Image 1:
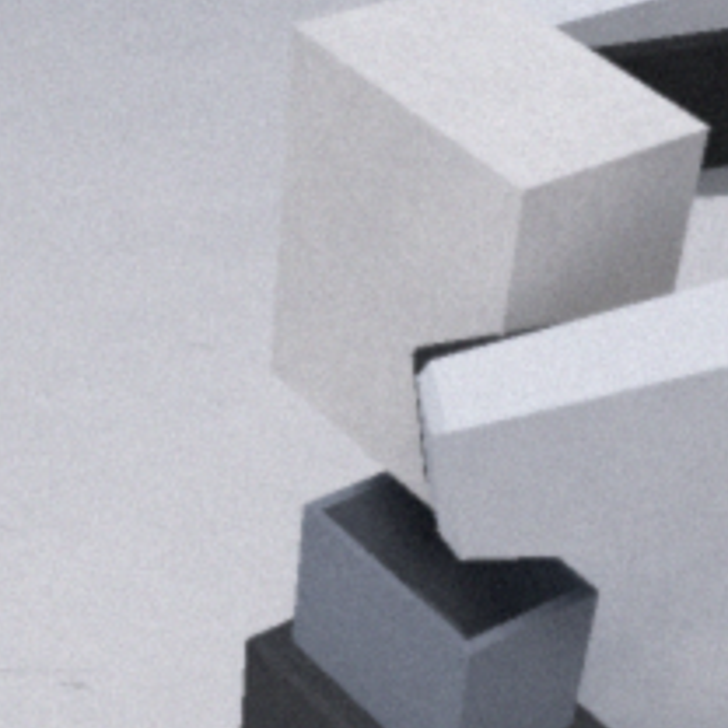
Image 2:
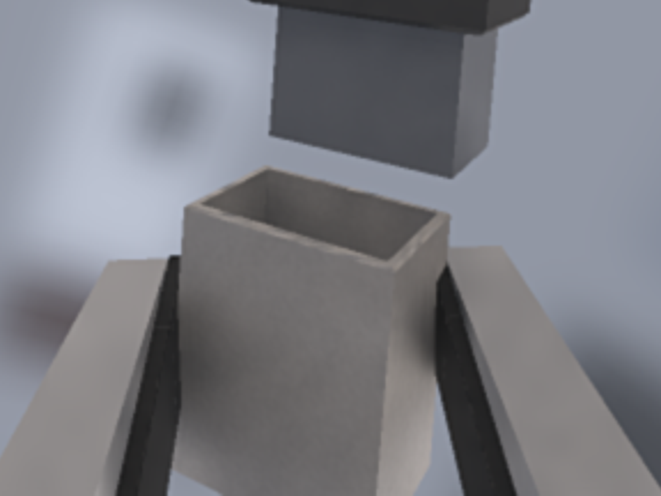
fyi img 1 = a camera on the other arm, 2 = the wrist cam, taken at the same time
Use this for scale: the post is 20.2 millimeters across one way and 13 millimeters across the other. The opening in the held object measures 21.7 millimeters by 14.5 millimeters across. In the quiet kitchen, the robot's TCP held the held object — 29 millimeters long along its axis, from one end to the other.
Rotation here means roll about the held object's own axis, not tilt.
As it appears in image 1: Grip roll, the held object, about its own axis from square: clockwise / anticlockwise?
anticlockwise
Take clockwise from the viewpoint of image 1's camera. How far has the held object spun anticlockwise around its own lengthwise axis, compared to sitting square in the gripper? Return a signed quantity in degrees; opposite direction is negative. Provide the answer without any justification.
29.2
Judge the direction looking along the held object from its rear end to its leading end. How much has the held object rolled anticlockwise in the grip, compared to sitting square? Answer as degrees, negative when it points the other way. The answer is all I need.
29.2
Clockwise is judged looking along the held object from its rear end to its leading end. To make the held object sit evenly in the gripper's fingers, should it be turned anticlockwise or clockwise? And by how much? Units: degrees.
29.2 degrees clockwise
